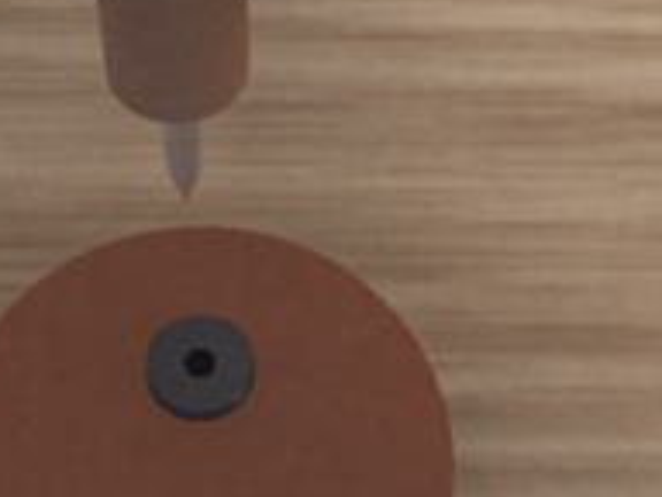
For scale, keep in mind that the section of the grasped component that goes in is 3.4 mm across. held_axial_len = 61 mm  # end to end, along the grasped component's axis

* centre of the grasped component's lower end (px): (186, 197)
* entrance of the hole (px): (199, 363)
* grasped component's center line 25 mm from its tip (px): (174, 28)
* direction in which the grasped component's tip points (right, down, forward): [0.03, 0.62, 0.78]
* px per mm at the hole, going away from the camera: 7.8
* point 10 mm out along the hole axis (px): (197, 324)
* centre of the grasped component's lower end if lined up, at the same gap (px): (184, 155)
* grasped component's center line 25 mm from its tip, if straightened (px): (174, 38)
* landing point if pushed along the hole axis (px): (201, 399)
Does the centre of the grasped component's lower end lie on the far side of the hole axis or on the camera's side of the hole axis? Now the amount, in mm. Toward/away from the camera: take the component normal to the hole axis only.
camera's side, 4.6 mm
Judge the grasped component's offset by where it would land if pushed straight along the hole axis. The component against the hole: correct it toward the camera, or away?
away
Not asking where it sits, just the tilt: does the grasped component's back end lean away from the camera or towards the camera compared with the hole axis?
away
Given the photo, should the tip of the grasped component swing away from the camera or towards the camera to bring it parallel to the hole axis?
away
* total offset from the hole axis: 4.7 mm
